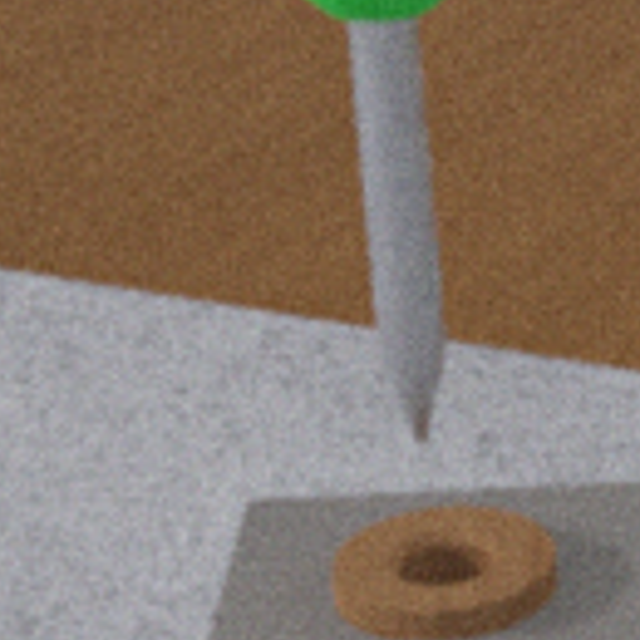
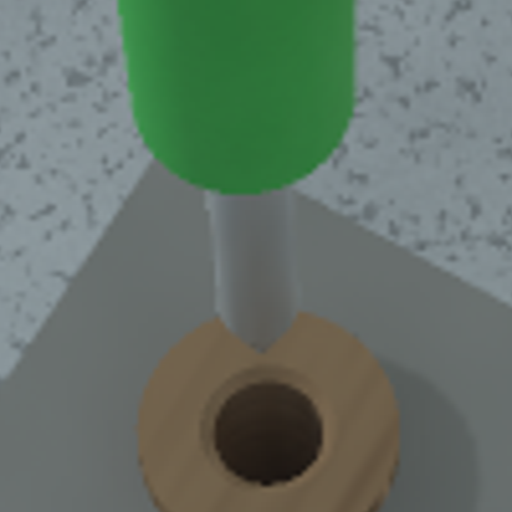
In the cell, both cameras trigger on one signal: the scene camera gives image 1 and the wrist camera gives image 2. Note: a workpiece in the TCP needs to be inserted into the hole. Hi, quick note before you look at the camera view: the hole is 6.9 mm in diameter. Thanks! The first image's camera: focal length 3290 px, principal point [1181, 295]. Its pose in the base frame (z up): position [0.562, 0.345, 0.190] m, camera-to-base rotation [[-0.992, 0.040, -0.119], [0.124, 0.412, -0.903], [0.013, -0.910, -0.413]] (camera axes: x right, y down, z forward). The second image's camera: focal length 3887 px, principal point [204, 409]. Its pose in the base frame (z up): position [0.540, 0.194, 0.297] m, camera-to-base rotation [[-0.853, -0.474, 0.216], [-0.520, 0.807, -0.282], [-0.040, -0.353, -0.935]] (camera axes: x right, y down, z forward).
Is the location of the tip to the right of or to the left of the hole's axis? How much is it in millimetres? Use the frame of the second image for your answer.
0.0 mm
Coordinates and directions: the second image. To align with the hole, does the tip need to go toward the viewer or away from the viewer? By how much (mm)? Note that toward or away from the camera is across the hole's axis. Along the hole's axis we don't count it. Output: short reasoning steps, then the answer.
The second image: tip at [261, 348], hole at [268, 429]
The first image: tip at [421, 441], hole at [444, 557]
Let g be the gap along the axis, d the offset away from the second image's camera, and s the offset to the right in the second image
s ≈ 0.0 mm
In the second image it looks 4.9 mm out along the axis: 0.35 g + 0.94 d = 4.9
In the first image it looks 8.7 mm out along the axis: 0.88 g + 0.42 d + 0.22 s = 8.7
Solving: g = 9.0 mm, d = 1.9 mm
Final answer: 1.9 mm toward
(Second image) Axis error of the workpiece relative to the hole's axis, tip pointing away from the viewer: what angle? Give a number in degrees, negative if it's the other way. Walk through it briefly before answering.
If it were straight, the workpiece would be seen about 22° from end-on
It's seen about 22° from end-on
Its top leans 22 - 22 = 0°
Final answer: 0
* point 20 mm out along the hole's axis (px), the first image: [422, 313]
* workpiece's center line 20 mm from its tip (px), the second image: [252, 215]
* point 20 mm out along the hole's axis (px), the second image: [259, 307]
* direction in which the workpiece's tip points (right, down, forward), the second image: [0.04, 0.35, 0.93]
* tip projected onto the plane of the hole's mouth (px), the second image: [265, 401]
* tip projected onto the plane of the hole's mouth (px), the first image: [431, 548]
